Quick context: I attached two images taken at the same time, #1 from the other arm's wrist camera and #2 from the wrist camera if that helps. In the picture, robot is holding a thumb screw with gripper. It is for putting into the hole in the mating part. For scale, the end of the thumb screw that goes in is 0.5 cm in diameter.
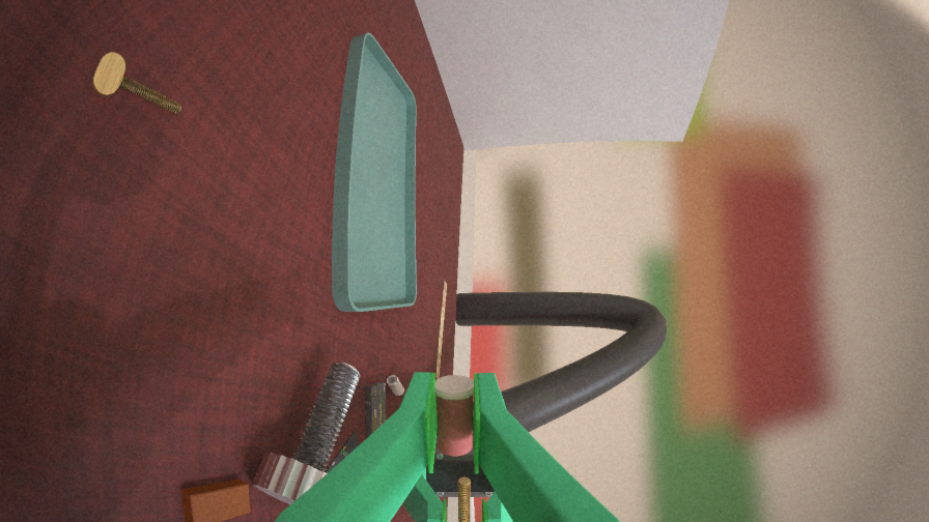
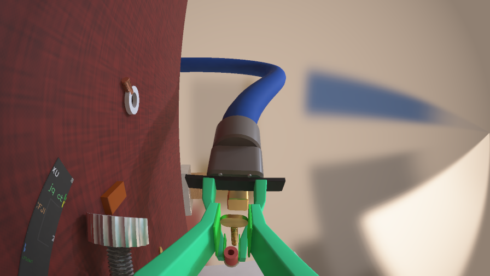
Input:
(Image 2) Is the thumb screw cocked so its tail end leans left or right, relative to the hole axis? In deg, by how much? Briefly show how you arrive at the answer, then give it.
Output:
Tip at (234, 243)
30 mm back along its center line: (234, 227)
If it were straight, that would be at (234, 227)
The difference has a component of 0.0 px right
At about 1.45 px/mm, that's 0.0 / 1.45 = 0.0 mm
Its tail end leans asin(0.0 / 30) = 0° that way
Answer: 0°

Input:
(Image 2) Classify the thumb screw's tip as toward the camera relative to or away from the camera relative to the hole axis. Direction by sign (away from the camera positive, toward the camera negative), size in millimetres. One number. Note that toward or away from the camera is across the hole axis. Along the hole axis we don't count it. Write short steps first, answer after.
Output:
Image 2: tip at (234, 243), hole at (230, 252)
Image 1: tip at (464, 480), hole at (455, 445)
Let g be the gap along the axis, d the offset away from image 2's camera, and s the offset to the right in image 2
s ≈ 3.5 mm
In image 2 it looks 7.4 mm out along the axis: 0.34 g + 0.94 d - 0.03 s = 7.4
In image 1 it looks 14.4 mm out along the axis: 0.8 g + 0.6 d + 0.07 s = 14.4
Solving: g = 16.1 mm, d = 2.2 mm
Answer: 2.2

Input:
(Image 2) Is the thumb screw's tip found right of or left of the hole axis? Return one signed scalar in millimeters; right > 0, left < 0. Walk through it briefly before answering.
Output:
Tip at (234, 243), hole at (230, 252)
Gap along the axis ≈ 16.2 mm
Pushed straight in, it lands at (234, 250)
Its miss has a component of 4.0 px right
Scale that way ≈ 1.13 px/mm
Offset = 4.0 / 1.13 = 3.5 mm
Answer: 3.5
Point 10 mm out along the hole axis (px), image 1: (455, 465)
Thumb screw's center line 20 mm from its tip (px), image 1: (464, 512)
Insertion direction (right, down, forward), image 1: [0.00, -0.99, -0.11]
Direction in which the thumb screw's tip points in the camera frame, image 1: [0.00, -0.99, -0.11]
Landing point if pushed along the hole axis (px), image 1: (464, 449)
